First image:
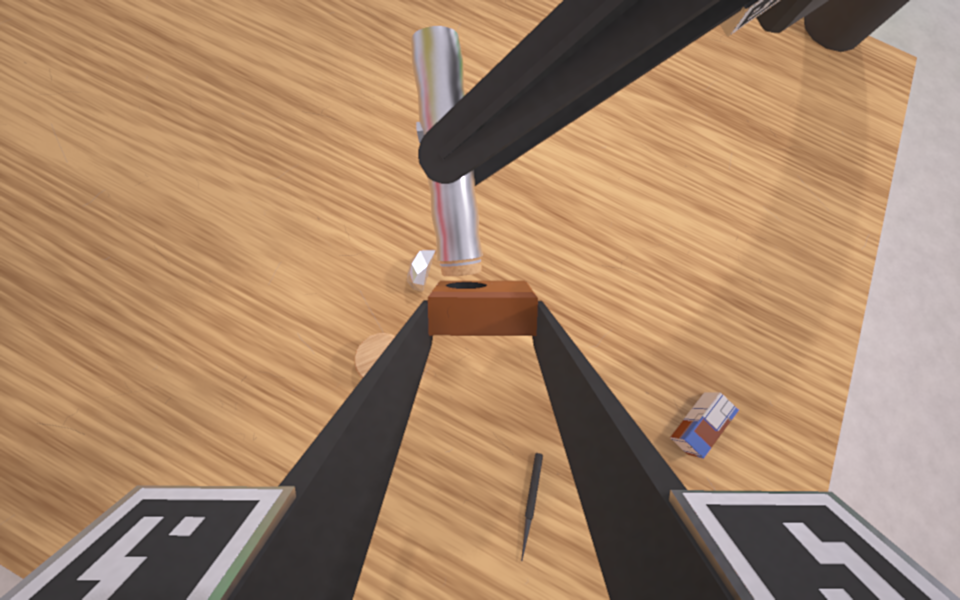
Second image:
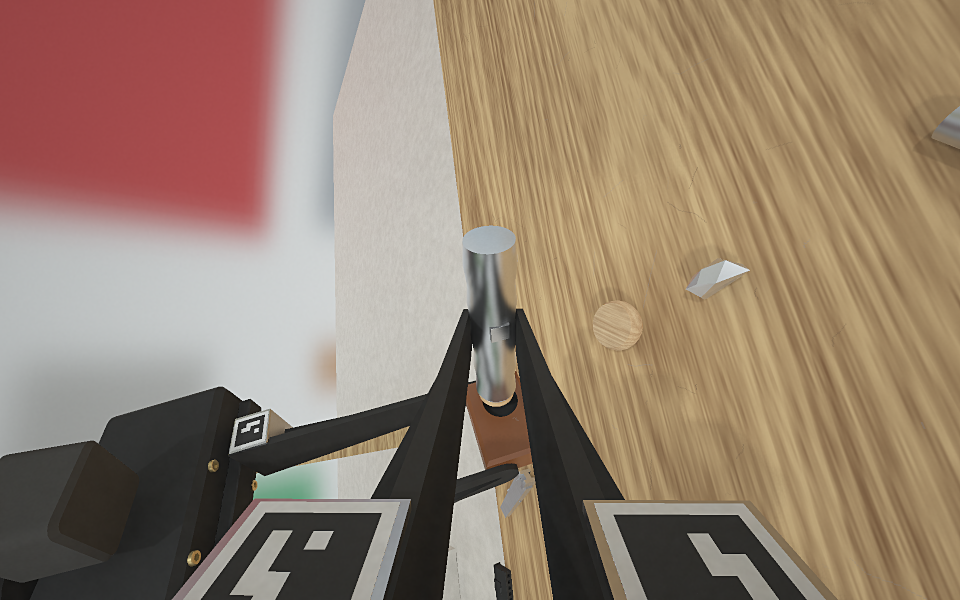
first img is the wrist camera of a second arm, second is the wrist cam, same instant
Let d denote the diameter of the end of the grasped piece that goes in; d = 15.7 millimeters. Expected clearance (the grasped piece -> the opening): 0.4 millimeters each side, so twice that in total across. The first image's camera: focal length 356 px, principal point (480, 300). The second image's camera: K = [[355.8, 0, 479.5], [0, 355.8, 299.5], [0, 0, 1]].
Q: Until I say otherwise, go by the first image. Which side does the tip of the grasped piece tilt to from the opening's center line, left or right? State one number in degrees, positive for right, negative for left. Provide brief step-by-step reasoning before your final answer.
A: Tip at (461, 273)
50 mm back along its center line: (446, 135)
If it were straight, that would be at (460, 134)
The difference has a component of 14.6 px left
At about 2.8 px/mm, that's 14.6 / 2.8 = 5.2 mm
Its rear end leans asin(5.2 / 50) = 6° that way, so its tip points right
Final answer: 6

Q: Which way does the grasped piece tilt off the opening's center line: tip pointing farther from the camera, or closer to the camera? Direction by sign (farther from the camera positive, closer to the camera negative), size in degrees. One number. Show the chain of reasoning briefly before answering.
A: Tip at (461, 273)
50 mm back along its center line: (446, 135)
If it were straight, that would be at (460, 134)
The difference has a component of 0.8 px farther from the camera
At about 0.65 px/mm, that's 0.8 / 0.65 = 1.2 mm
Its rear end leans asin(1.2 / 50) = 1° that way, so its tip points closer to the camera
Final answer: -1

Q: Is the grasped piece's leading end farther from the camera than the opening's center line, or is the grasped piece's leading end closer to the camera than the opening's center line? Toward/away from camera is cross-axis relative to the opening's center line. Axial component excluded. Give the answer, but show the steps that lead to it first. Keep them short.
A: The first image: tip at (461, 273), opening at (466, 285)
The second image: tip at (496, 392), opening at (500, 399)
Let g be the gap along the axis, d the offset away from the first image's camera, and s the offset to the right in the first image
s ≈ -1.8 mm
In the first image it looks 4.6 mm out along the axis: 0.98 g + 0.18 d = 4.6
In the second image it looks -1.7 mm across the axis (right is positive): 0.93 d + 0.36 s = -1.7
Solving: g = 4.9 mm, d = -1.1 mm
Final answer: Closer
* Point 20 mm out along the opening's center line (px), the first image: (466, 233)
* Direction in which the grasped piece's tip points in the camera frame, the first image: [0.10, 0.97, 0.20]
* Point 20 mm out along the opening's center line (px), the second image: (499, 377)
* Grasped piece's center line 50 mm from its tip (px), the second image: (492, 312)
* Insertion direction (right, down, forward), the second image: [0.05, 0.68, 0.73]
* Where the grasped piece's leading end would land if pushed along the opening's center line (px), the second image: (496, 397)
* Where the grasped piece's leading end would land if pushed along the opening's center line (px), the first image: (461, 285)

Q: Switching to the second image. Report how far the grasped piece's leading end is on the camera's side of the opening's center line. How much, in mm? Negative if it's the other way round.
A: -1.3

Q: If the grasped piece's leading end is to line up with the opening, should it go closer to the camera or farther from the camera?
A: Closer

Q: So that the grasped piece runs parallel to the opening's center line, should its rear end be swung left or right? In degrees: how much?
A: Right, 1°

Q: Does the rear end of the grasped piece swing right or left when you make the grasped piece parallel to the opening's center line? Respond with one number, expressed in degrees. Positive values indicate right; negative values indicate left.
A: 1
